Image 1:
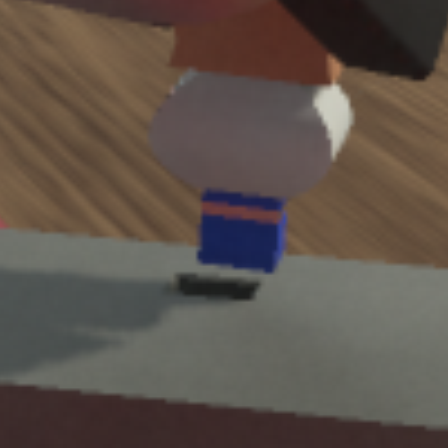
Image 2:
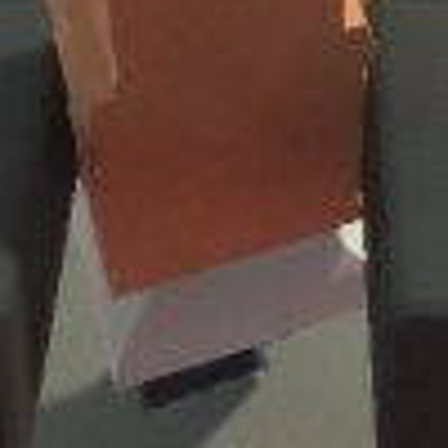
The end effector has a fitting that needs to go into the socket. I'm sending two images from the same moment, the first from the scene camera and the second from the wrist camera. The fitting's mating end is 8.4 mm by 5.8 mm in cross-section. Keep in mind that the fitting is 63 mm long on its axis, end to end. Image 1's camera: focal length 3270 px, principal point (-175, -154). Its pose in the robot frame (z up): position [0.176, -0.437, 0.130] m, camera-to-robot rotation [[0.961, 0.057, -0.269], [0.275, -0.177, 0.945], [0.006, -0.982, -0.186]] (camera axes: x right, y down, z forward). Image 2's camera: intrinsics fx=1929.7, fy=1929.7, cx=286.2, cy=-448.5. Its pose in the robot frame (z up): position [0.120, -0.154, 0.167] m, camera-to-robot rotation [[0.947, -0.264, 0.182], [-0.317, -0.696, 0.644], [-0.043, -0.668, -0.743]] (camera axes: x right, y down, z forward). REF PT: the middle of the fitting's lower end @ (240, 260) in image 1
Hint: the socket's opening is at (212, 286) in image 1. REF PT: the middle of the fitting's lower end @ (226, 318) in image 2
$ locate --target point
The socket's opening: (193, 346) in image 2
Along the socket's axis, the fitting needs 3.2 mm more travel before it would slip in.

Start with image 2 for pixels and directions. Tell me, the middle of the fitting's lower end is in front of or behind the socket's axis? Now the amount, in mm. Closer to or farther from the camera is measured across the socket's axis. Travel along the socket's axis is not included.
0 mm
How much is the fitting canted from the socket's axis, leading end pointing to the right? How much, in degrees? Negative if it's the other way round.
-3
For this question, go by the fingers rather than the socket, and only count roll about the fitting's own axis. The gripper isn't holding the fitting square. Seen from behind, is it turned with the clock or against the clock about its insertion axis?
It's turned against the clock.
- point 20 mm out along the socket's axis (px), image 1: (217, 107)
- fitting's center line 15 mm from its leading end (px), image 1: (251, 126)
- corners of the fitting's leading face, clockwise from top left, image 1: (208, 248), (280, 258), (272, 273), (199, 263)
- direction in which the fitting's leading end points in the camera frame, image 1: [-0.05, 0.98, 0.19]
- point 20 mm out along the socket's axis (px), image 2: (169, 241)
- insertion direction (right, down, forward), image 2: [0.04, 0.67, 0.74]
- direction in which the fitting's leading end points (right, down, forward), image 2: [0.00, 0.69, 0.73]
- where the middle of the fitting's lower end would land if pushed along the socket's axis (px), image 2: (229, 333)
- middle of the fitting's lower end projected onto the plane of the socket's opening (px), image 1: (239, 289)
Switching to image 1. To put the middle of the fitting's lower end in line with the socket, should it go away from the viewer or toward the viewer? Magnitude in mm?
0 mm
